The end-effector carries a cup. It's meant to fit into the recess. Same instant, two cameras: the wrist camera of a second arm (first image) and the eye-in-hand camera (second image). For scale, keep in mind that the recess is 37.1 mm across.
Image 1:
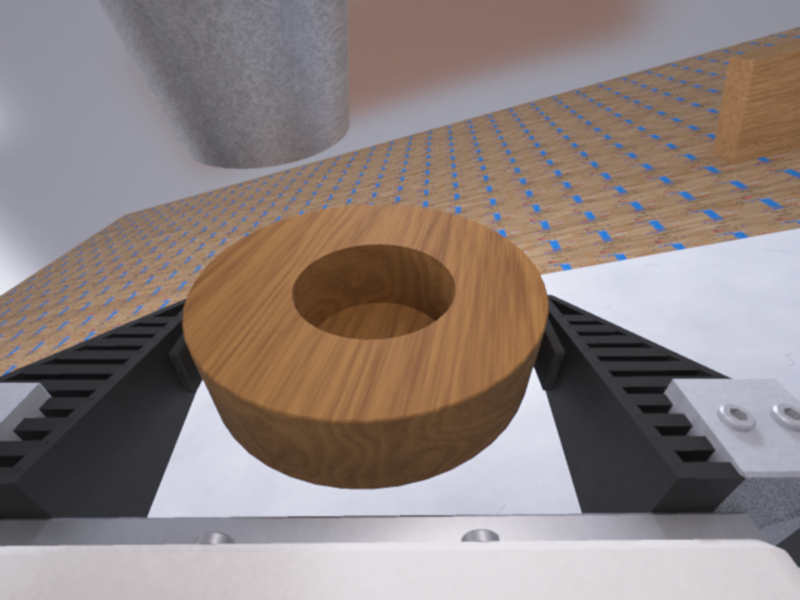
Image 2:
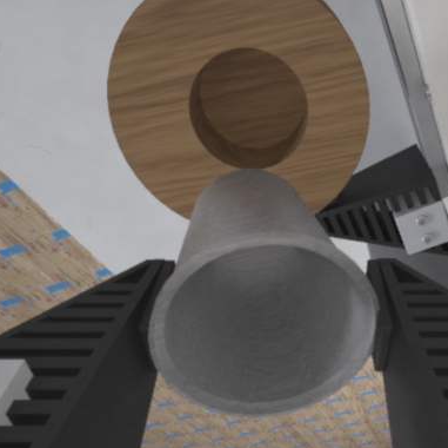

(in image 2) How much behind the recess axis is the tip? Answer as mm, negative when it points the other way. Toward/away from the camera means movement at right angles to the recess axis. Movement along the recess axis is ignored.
+19.9
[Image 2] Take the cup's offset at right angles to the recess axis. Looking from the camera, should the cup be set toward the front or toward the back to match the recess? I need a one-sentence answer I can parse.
It should be set toward the front.
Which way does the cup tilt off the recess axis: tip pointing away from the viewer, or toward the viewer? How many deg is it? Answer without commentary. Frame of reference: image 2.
5° away
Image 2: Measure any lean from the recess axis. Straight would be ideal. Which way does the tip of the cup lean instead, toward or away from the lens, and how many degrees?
Away from the lens, 5°
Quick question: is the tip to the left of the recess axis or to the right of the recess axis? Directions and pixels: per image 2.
Right
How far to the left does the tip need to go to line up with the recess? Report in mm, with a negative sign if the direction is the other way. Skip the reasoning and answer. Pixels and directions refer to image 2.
+6.6
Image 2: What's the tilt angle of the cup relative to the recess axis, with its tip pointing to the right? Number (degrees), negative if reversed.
-8
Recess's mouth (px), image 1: [374, 284]
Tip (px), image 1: [267, 128]
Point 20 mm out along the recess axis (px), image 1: [370, 201]
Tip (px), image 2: [250, 223]
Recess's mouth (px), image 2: [248, 113]
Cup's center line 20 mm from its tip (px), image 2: [255, 259]
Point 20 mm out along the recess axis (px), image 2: [243, 135]
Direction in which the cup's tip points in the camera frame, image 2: [-0.16, -0.54, 0.83]
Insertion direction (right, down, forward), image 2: [0.00, -0.59, 0.81]
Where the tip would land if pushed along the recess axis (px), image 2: [257, 176]
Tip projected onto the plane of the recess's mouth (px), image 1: [295, 267]
